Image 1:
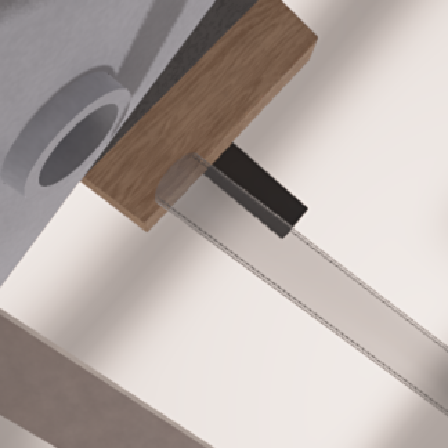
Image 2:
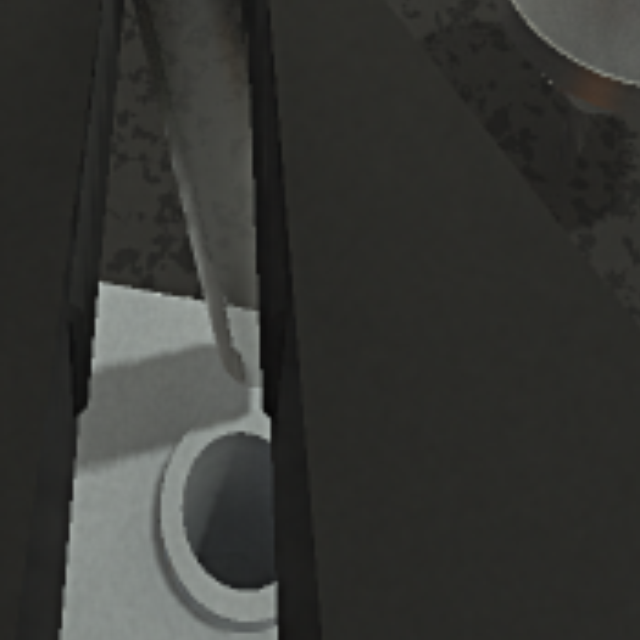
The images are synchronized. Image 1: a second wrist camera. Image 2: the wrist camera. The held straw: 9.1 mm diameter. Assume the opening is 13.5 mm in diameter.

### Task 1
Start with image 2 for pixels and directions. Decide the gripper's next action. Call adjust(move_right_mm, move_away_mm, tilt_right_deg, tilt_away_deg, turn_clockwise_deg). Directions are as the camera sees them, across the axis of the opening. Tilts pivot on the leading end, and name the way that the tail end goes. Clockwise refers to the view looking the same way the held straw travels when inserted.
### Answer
adjust(0.4, -12.2, 6, 9, 0)
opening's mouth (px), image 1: [79, 145]
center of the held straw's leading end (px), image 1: [177, 178]
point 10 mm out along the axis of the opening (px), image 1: [154, 204]
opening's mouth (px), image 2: [243, 507]
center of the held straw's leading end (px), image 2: [255, 339]
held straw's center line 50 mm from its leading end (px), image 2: [215, 119]
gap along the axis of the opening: 8.4 mm
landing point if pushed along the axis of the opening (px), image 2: [252, 377]
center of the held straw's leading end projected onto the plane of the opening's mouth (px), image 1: [122, 133]
